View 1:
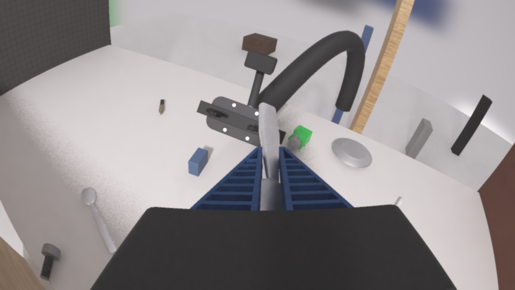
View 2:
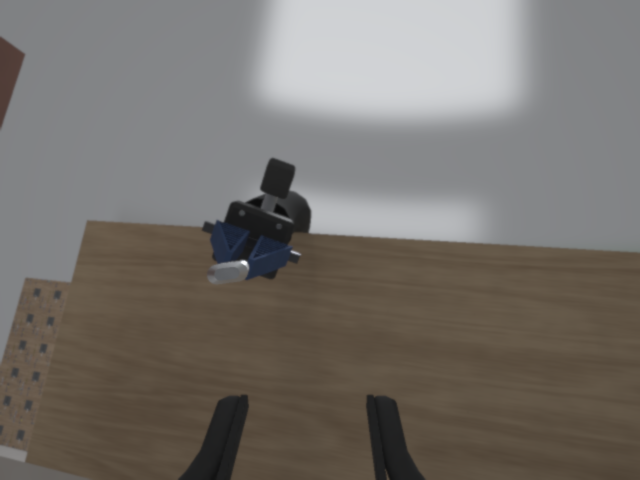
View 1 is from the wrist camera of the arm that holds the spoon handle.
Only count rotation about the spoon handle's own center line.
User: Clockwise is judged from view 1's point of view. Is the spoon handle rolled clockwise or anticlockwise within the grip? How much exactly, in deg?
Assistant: 26 degrees clockwise
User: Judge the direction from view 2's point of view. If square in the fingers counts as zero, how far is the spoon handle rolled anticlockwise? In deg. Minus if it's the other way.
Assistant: 26
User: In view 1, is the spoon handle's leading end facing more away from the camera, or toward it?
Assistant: away
